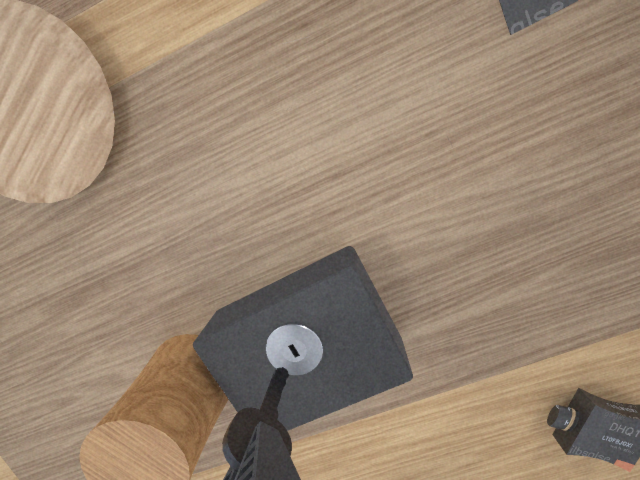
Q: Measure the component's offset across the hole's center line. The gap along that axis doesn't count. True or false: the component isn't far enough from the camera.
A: True
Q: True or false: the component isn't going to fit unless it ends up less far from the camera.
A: False
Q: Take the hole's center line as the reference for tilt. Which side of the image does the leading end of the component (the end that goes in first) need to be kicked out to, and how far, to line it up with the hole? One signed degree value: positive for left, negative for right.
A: 3.0°
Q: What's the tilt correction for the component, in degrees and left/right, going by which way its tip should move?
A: 3.0° left
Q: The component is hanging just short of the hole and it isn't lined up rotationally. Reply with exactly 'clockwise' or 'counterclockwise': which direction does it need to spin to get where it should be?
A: clockwise
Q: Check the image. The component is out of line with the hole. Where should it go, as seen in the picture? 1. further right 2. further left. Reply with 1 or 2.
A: 1
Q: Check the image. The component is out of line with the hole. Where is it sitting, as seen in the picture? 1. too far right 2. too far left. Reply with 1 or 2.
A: 2
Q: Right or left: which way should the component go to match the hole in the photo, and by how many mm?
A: Right, 2.8 mm
